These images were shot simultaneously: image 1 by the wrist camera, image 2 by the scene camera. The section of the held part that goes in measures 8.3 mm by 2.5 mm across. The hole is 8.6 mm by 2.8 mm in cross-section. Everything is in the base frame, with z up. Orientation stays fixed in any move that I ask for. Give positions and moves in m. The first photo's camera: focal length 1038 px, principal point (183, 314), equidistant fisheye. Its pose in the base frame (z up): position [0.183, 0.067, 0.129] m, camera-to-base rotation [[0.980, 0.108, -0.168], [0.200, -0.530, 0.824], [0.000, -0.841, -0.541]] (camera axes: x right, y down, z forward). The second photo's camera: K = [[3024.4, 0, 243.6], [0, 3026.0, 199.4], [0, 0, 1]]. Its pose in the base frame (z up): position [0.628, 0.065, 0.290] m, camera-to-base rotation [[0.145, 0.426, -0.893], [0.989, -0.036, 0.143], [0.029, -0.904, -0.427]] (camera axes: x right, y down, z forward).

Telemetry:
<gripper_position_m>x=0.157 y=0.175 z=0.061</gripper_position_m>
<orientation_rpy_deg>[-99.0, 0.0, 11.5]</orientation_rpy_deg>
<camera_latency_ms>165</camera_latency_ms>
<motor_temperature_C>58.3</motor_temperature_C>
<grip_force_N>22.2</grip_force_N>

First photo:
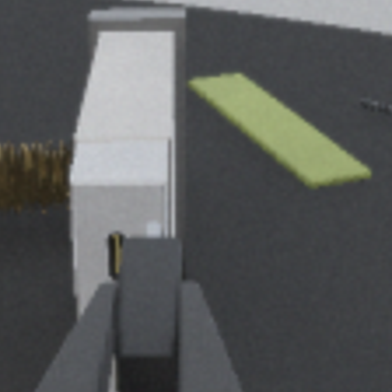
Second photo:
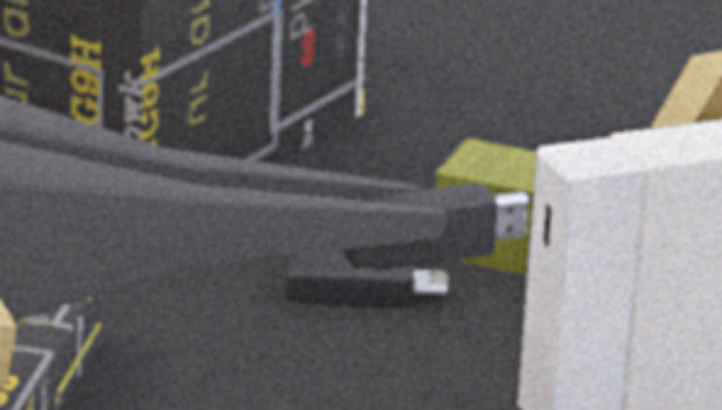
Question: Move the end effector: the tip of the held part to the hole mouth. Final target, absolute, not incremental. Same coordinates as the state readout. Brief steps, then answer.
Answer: Now at x=0.157 y=0.175 z=0.061
Move by x=-0.007 y=0.006 z=-0.006
x: 0.157 - 0.007 = 0.150
y: 0.175 + 0.006 = 0.181
z: 0.061 - 0.006 = 0.055
Answer: x=0.150 y=0.181 z=0.055
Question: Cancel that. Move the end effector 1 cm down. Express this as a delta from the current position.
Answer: x=0.000 y=0.000 z=-0.010
